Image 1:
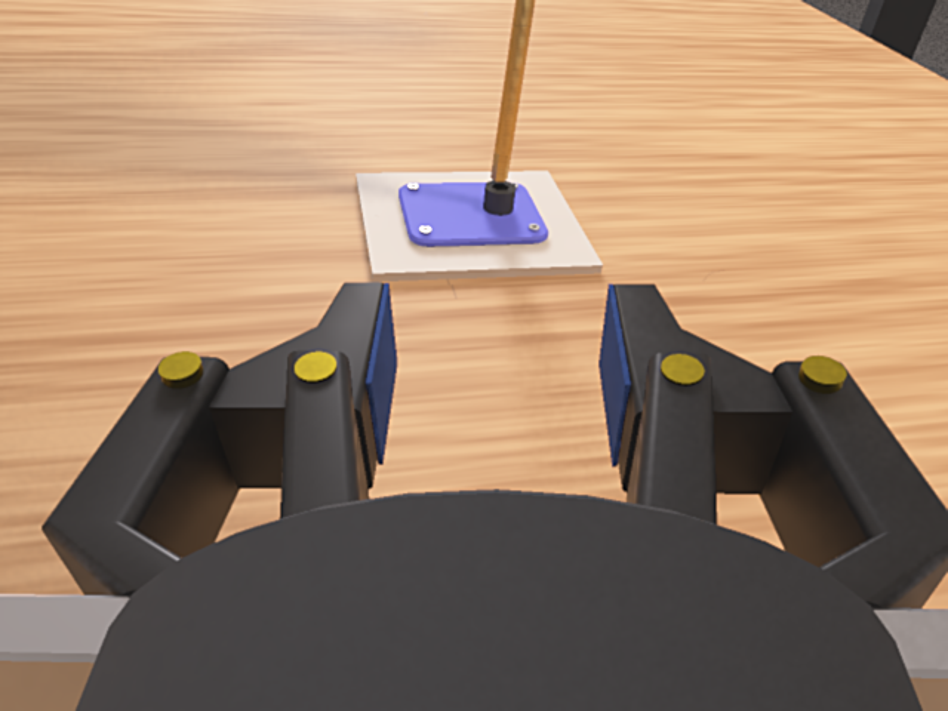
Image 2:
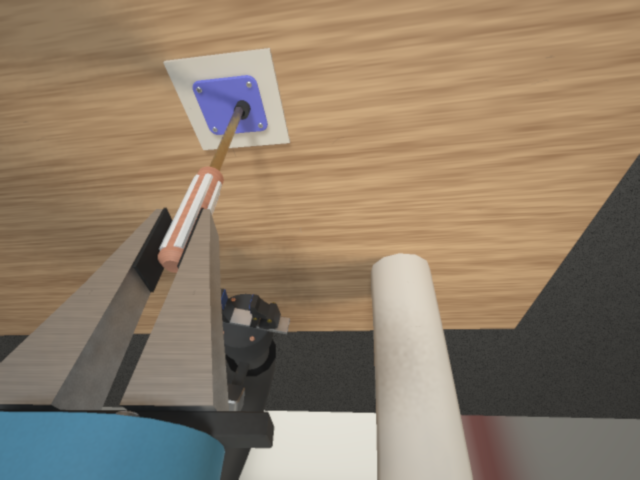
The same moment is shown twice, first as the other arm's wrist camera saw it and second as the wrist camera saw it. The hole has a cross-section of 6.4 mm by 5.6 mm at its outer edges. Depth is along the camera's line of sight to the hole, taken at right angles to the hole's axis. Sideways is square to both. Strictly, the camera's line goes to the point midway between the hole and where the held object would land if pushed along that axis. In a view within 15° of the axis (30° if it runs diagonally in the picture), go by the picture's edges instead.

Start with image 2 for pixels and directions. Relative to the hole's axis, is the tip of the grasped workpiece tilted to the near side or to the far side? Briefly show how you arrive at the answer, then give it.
Tip at (239,110)
50 mm back along its center line: (224,145)
If it were straight, that would be at (221,149)
The difference has a component of 4.3 px to the near side
At about 1.3 px/mm, that's 4.3 / 1.3 = 3.3 mm
Its back end leans asin(3.3 / 50) = 4° that way, so its tip points to the far side
Final answer: far side
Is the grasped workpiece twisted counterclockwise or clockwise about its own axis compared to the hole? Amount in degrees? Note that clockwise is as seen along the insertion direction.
Hard to tell from this view: somewhere between 29° clockwise and 3° counterclockwise. A closer look or another angle would help.
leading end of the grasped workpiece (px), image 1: (498,179)
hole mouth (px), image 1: (500,186)
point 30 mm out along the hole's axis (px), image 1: (510,102)
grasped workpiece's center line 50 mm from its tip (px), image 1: (521,28)
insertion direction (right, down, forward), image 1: [-0.08, 0.78, 0.62]
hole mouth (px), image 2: (241,112)
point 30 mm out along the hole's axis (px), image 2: (231,134)
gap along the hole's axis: 1.6 mm
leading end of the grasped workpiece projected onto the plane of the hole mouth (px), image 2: (239,109)
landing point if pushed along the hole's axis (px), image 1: (498,183)
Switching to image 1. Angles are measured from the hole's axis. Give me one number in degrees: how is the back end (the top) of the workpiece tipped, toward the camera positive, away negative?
-3°
